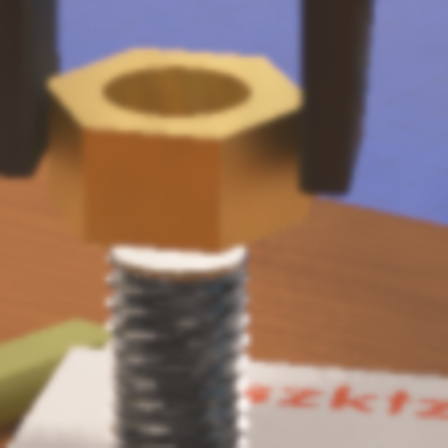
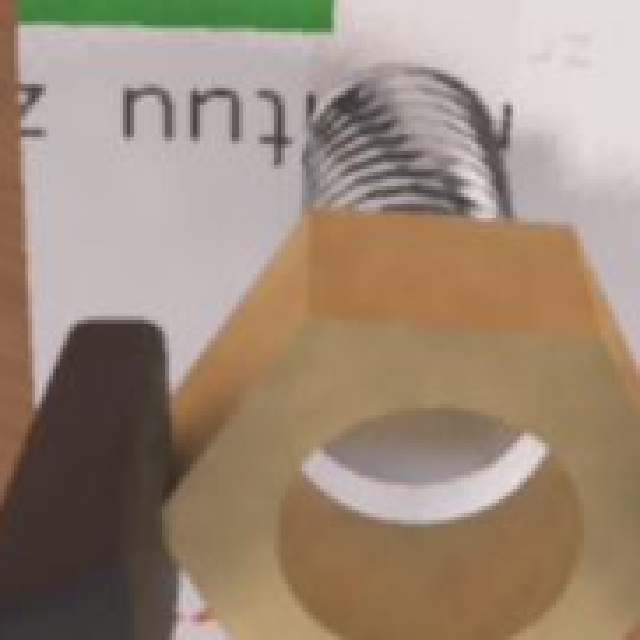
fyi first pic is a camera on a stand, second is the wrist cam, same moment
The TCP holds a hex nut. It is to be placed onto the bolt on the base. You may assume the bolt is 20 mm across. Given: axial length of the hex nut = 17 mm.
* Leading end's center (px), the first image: (176, 208)
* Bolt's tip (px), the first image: (178, 249)
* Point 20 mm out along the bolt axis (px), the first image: (180, 109)
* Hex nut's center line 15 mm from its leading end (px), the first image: (176, 105)
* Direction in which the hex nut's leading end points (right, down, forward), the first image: [0.01, 0.97, 0.23]
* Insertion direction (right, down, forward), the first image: [0.00, 0.99, 0.16]
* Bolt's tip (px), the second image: (418, 395)
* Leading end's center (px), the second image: (420, 408)
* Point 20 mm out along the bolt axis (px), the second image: (428, 560)
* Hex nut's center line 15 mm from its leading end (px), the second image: (428, 522)
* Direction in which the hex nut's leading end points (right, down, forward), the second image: [0.00, -0.55, 0.83]
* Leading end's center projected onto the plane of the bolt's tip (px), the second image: (416, 355)
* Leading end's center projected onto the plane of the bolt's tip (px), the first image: (176, 257)
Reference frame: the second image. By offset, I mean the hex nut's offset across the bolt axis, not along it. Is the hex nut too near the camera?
Yes
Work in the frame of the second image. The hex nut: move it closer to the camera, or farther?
Farther
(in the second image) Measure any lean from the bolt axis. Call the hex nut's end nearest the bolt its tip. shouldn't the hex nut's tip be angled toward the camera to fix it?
yes
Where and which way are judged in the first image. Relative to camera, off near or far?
Near
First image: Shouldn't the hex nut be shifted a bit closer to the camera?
No
